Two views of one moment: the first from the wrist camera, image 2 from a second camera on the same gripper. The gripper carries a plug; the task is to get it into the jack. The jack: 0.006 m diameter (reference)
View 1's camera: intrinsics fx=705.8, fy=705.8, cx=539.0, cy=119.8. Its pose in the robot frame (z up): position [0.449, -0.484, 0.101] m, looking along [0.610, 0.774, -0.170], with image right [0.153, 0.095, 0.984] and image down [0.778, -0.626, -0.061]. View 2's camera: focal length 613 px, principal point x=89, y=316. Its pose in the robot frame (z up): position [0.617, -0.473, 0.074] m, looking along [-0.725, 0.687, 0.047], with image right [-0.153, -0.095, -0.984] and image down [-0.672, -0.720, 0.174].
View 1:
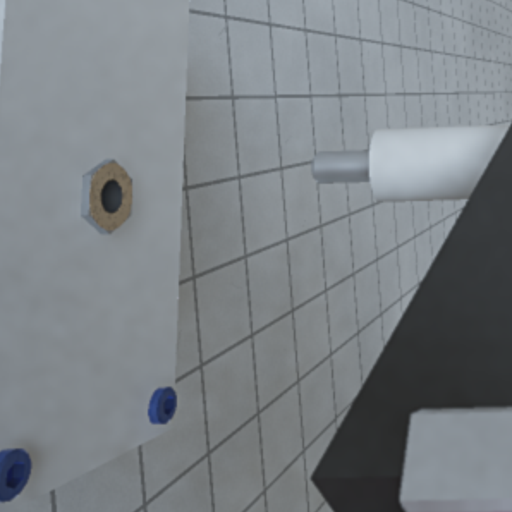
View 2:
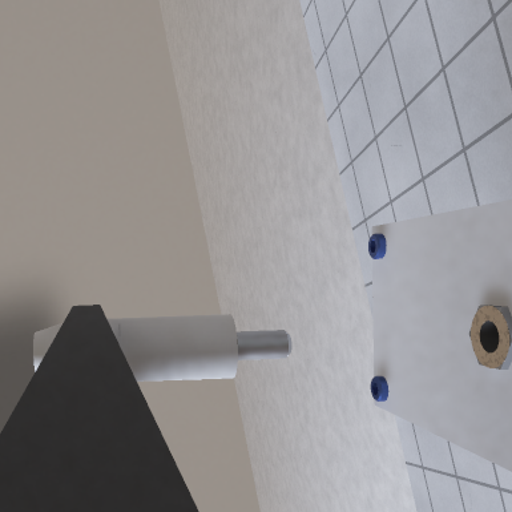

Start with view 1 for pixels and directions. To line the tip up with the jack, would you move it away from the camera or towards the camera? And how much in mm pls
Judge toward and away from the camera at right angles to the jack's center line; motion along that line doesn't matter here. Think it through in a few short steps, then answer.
View 1: tip at x=315, y=167, jack at x=111, y=196
View 2: tip at x=288, y=344, jack at x=489, y=336
Let g be the gap along the axis, d the offset away from view 1's camera, and s the offset downward in view 1
s ≈ -3.5 mm
In view 1 it looks 29.5 mm out along the axis: 0.83 g + 0.55 d + 0.01 s = 29.5
In view 2 it looks -0.2 mm across the axis (down is positive): -1.0 d + 0.05 s = -0.2
Solving: g = 35.6 mm, d = 0.0 mm
=> 0.0 mm
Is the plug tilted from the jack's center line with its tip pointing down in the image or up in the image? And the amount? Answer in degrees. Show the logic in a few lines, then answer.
Tip at x=315, y=167
20 mm back along its center line: x=431, y=163
If it were straight, that would be at x=431, y=163
The difference has a component of 0.8 px down in the image
At about 5.93 px/mm, that's 0.8 / 5.93 = 0.1 mm
Its back end leans asin(0.1 / 20) = 0° that way
=> 0°
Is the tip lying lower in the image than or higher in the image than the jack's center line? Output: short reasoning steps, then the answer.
Tip at x=315, y=167, jack at x=111, y=196
Gap along the axis ≈ 35.5 mm
Pushed straight in, it lands at x=111, y=175
Its miss has a component of 20.5 px up in the image
Scale that way ≈ 5.84 px/mm
Offset = 20.5 / 5.84 = 3.5 mm
=> higher
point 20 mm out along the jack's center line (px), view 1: x=226, y=191
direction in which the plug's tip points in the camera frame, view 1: [-1.00, 0.03, 0.03]
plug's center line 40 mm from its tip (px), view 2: x=80, y=351
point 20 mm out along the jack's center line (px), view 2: x=378, y=341
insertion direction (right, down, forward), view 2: [1.00, -0.04, -0.04]
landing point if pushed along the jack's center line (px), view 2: x=478, y=336
